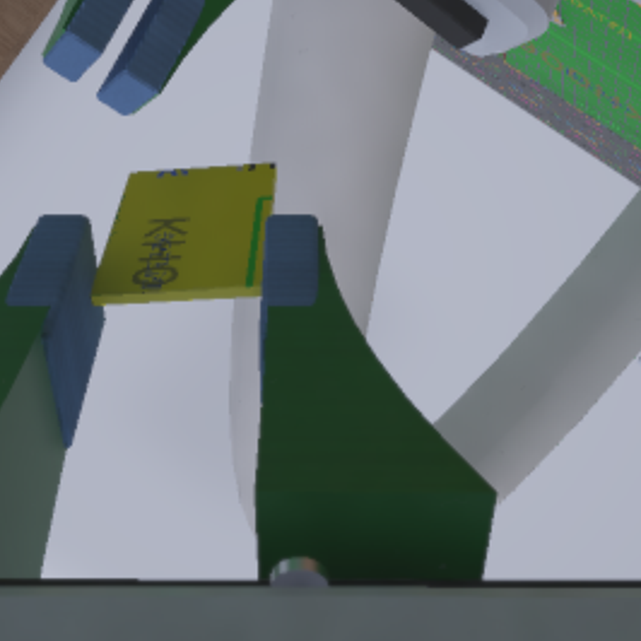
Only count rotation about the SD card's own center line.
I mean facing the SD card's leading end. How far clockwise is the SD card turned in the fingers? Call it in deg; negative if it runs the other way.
6
